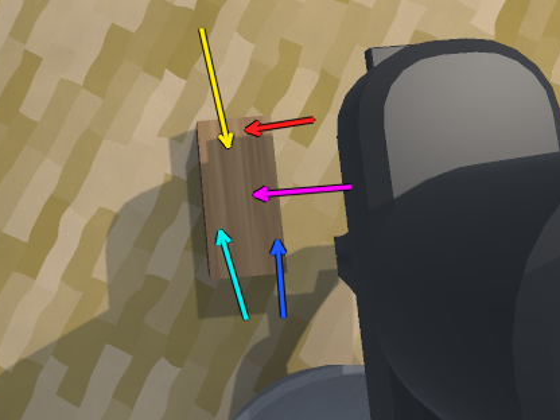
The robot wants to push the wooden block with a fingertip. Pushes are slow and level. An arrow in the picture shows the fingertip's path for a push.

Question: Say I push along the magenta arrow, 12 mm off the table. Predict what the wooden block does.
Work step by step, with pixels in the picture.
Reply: The push goes from (349, 186) to (255, 194).
In the picture, it goes mostly left.
The center of mass is at (238, 196).
The push's line passes through the center of mass.
Pushing left, through the center of mass, slides it with almost no turn.
Answer: It slides along with almost no turn.
